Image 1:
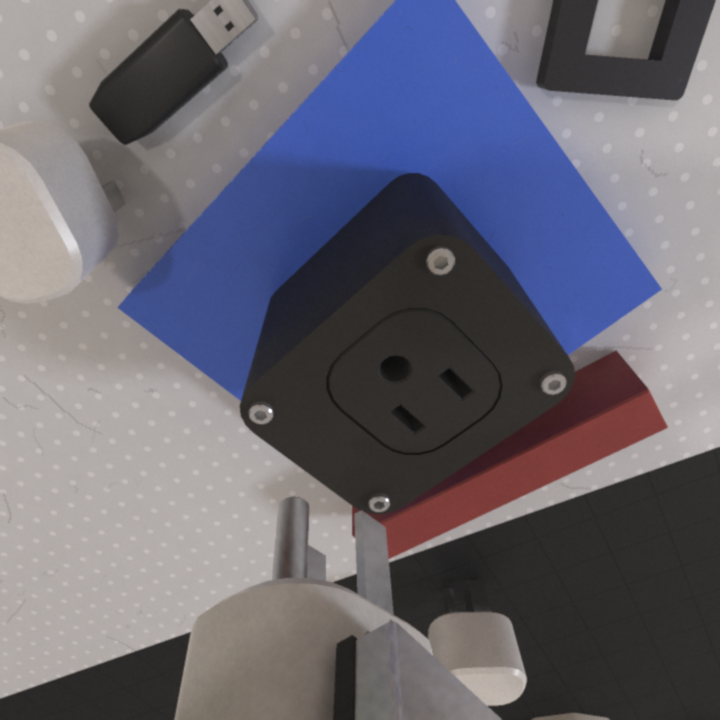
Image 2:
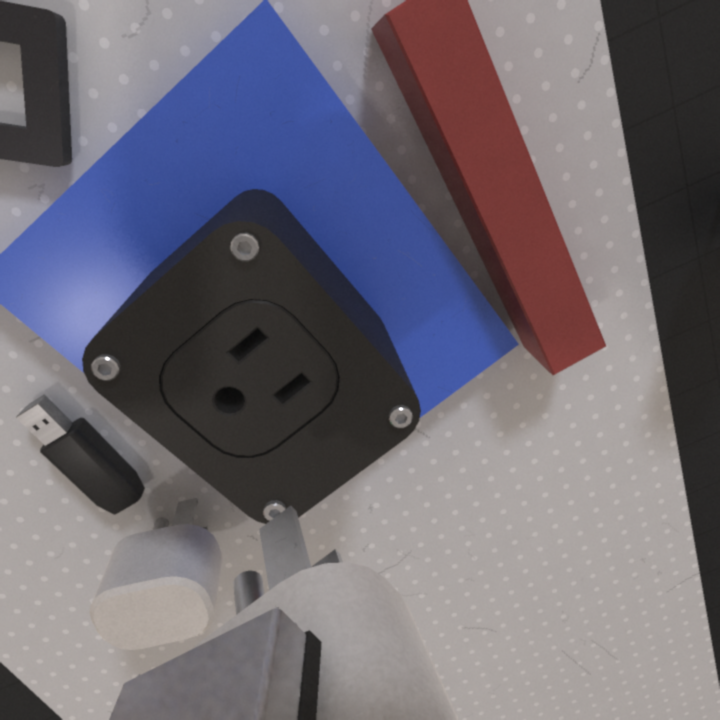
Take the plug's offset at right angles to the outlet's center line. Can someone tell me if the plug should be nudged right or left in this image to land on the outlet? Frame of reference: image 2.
It should be nudged left.
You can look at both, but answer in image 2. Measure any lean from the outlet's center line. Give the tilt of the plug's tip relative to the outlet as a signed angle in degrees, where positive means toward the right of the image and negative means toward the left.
-9°
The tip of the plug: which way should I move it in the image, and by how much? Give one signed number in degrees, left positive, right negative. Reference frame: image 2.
-9°
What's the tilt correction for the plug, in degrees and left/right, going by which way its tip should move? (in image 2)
9° right
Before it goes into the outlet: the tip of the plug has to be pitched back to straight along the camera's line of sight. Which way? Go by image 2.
Toward the lens
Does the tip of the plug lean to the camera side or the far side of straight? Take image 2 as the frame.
It leans to the far side, by 2°.
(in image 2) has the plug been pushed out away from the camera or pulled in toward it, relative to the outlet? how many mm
pushed out away from the camera, 18 mm
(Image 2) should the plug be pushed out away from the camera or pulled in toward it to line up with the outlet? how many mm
pulled in toward the camera, 18 mm
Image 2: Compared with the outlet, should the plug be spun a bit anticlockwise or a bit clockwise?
anticlockwise
